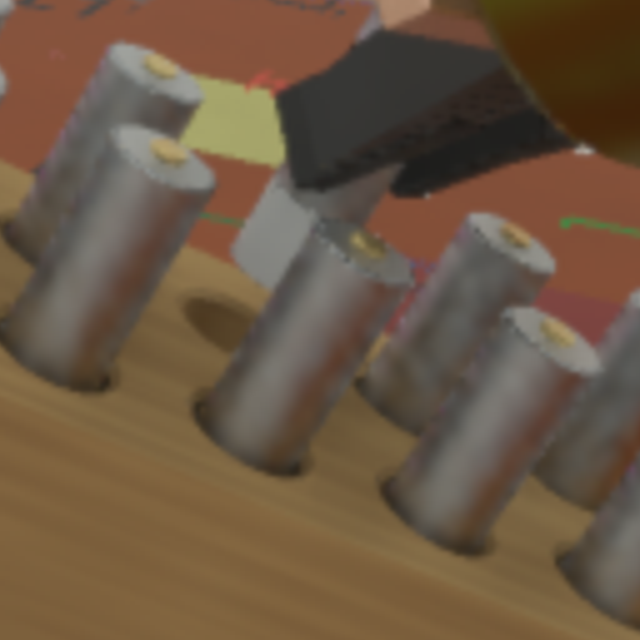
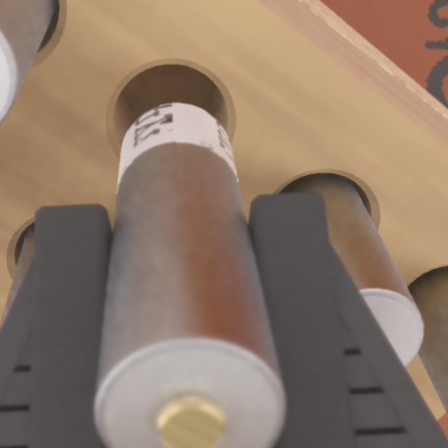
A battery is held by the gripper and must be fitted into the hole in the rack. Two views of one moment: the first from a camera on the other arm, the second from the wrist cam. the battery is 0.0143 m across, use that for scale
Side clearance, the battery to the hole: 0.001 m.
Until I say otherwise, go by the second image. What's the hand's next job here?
It's lined up and straight, so slide it straight in.
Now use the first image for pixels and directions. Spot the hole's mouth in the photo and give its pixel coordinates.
(235,327)
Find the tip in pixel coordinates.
(275,274)
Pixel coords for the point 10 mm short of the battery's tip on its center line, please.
(310,216)
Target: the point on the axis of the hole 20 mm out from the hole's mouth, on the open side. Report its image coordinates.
(306,213)
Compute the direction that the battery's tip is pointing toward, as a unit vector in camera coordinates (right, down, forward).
[-0.48, 0.81, 0.33]
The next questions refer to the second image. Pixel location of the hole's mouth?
(170,123)
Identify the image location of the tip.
(176,155)
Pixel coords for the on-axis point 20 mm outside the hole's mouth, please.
(174,184)
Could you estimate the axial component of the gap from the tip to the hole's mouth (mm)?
10
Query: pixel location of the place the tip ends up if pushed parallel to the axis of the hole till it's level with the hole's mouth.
(174,127)
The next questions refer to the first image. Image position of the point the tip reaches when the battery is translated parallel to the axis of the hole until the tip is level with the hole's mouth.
(240,330)
